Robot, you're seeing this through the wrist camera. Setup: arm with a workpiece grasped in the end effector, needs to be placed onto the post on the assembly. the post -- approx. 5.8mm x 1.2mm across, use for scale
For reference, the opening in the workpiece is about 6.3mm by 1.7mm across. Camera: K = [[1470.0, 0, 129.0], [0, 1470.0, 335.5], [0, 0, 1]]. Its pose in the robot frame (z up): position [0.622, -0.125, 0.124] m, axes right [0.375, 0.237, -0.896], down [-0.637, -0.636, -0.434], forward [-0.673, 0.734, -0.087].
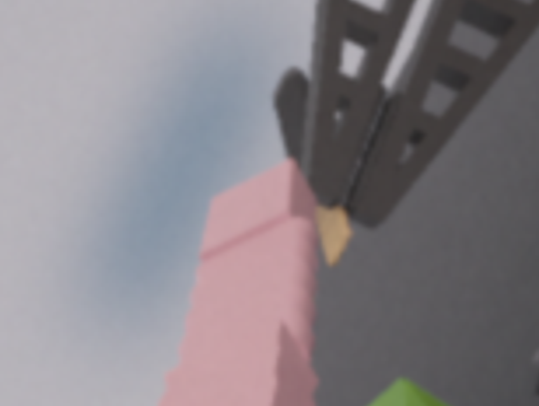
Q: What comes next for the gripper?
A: Tilt the workpiece's rear end 4.2 degrees right and 7.6 degrees up in the image, pivoting on its leading end. Twist it 36.1 degrees counterclockwise, as seen from its rear end. Move the workpiece 12 mm right and 12 mm down in the image. Then guide it straight on.

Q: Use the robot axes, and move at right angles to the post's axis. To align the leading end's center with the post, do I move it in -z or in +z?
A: -z

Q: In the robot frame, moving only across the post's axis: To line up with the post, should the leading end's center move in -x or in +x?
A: -x

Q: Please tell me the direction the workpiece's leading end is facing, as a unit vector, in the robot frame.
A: [-0.28, 0.96, -0.01]

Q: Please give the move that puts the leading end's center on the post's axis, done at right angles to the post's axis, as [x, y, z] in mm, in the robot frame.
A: [-5.0, -2.3, -15.7]

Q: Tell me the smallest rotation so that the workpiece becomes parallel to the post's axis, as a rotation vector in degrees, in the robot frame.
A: [0, 0, 9]
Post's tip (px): (340, 248)
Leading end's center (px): (264, 201)
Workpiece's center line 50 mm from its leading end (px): (239, 385)
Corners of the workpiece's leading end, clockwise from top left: (210, 198), (292, 156), (318, 203), (237, 243)
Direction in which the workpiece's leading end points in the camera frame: [0.13, -0.43, 0.89]
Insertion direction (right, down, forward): [0.06, -0.31, 0.95]
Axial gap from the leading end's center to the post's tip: 23 mm
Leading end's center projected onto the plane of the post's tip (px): (259, 164)
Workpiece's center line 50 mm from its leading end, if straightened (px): (281, 320)
